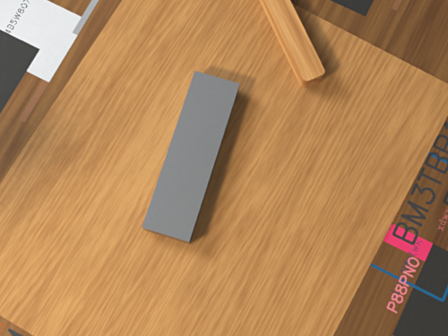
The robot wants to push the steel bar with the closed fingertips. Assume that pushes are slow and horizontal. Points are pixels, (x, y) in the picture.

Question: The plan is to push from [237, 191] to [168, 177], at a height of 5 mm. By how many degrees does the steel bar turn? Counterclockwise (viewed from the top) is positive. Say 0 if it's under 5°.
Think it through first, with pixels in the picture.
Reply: In the picture, it goes mostly left.
The center of mass is at [192, 156].
The push's line passes below the center of mass.
Pushing left, below the center of mass, turns it clockwise.
Answer: -35
